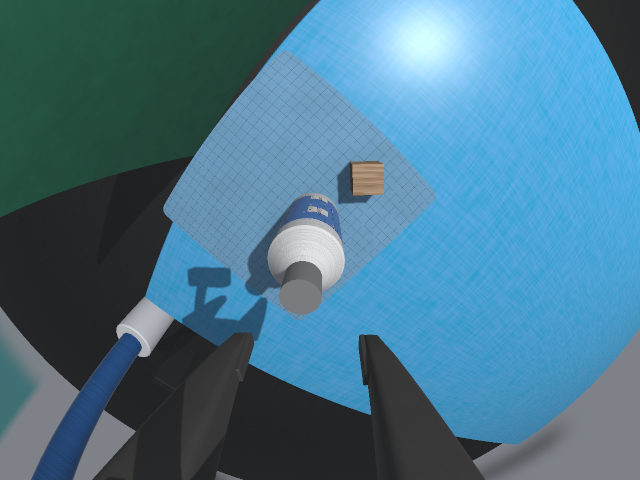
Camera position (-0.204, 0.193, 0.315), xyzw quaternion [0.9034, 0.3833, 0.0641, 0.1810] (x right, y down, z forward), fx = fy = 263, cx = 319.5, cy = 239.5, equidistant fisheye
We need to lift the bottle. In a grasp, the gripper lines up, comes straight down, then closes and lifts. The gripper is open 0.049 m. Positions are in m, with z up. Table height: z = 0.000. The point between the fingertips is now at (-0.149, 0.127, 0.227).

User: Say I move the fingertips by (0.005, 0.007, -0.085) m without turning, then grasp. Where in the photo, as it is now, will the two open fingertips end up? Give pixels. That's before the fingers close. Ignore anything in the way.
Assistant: (291, 257) and (358, 257)

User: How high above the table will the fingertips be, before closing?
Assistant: 0.142 m

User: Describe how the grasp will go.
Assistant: A finger hits the bottle on the way in.

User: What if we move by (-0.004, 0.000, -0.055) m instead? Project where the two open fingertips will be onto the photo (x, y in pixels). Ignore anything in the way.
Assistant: (269, 275) and (346, 276)

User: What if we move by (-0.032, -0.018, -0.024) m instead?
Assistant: (200, 288) and (285, 292)

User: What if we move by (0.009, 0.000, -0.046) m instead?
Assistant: (281, 295) and (360, 295)

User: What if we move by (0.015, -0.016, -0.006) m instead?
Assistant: (260, 358) and (352, 360)

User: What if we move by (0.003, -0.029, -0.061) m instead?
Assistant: (252, 300) and (320, 302)

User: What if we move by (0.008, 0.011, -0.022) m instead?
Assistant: (286, 308) and (379, 307)

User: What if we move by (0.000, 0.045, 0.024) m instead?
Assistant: (321, 322) and (463, 315)

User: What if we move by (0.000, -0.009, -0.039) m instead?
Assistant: (259, 300) and (340, 301)
